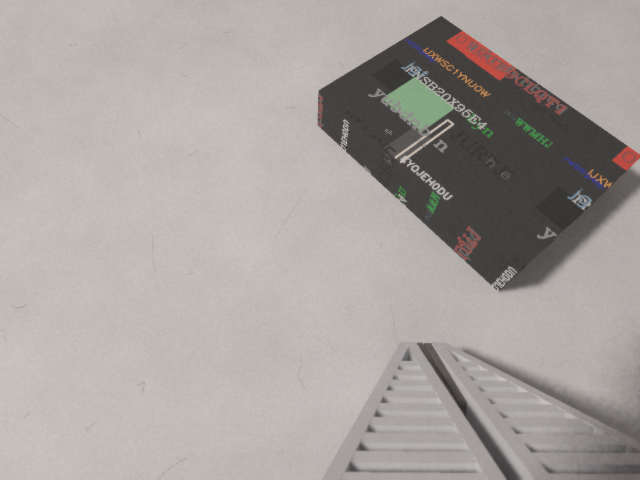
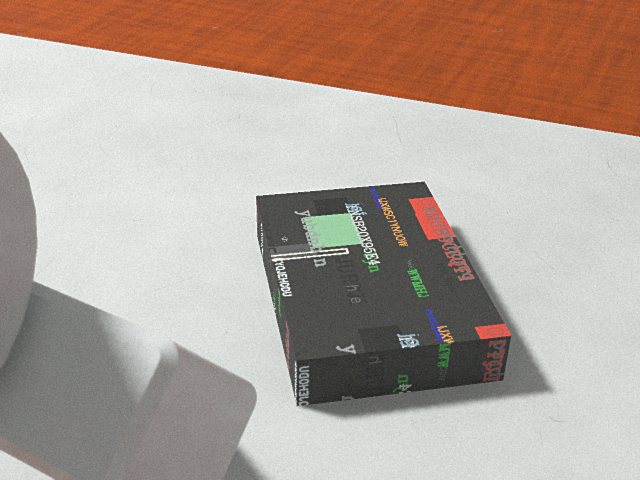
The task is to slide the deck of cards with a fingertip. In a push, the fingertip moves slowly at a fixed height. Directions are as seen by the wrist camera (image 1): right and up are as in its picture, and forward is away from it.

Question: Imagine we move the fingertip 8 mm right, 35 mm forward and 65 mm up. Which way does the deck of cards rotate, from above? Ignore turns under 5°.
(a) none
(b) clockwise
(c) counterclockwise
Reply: b

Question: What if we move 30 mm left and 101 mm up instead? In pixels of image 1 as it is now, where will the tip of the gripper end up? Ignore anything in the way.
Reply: (312, 2)

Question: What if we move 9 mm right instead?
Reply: (454, 366)
